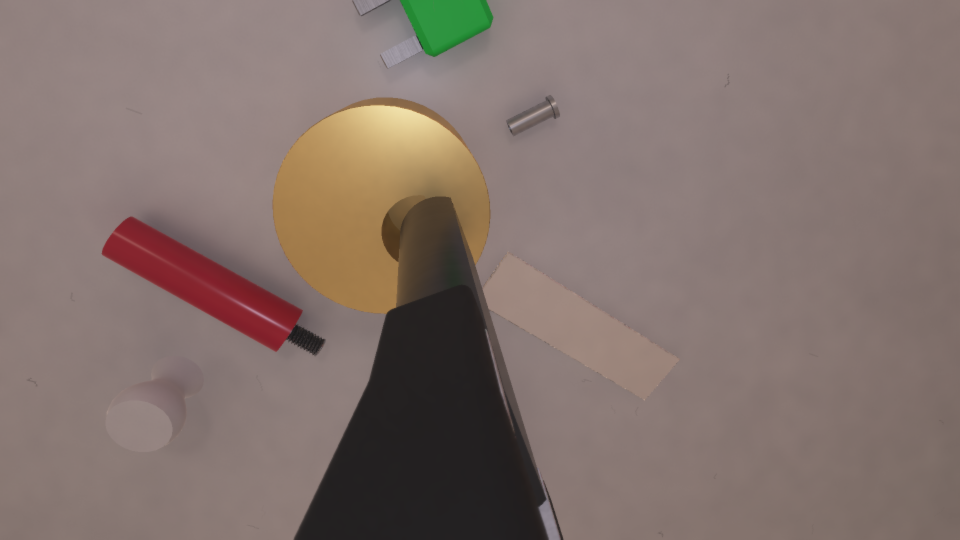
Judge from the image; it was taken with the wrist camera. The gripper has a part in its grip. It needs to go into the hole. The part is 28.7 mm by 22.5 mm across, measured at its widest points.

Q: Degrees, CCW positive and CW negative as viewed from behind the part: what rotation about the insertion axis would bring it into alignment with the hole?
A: 9°
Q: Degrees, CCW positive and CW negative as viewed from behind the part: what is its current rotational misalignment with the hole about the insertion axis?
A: -9°
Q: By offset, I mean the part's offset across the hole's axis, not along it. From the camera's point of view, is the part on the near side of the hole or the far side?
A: The near side.
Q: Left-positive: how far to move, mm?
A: 7 mm
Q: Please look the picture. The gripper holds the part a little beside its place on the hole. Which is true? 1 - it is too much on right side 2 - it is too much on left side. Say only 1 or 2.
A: 1
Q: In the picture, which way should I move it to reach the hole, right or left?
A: left
